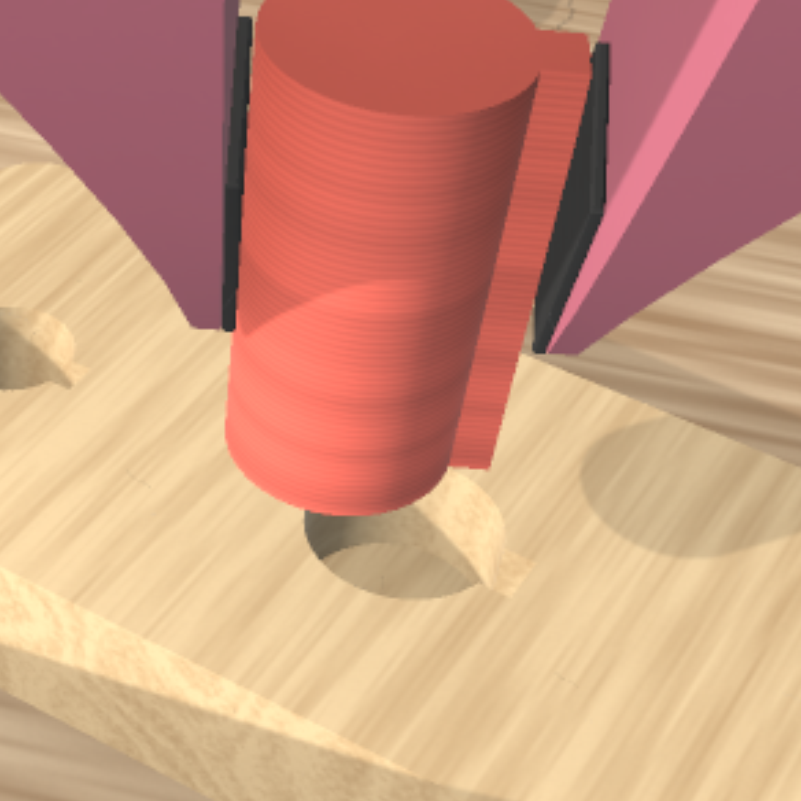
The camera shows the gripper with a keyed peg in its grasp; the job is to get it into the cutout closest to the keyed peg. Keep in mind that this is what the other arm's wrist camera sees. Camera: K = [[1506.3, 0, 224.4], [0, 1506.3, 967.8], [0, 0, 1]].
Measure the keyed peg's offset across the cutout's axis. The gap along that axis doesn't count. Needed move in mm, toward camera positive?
-12 mm
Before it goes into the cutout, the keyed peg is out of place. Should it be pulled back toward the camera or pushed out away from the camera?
Pushed out
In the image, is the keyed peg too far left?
Yes
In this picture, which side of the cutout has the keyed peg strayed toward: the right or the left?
It has strayed toward the left.
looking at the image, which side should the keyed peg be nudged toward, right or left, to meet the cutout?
right
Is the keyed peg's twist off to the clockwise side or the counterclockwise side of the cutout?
counterclockwise
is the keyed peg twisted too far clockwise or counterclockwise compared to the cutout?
counterclockwise
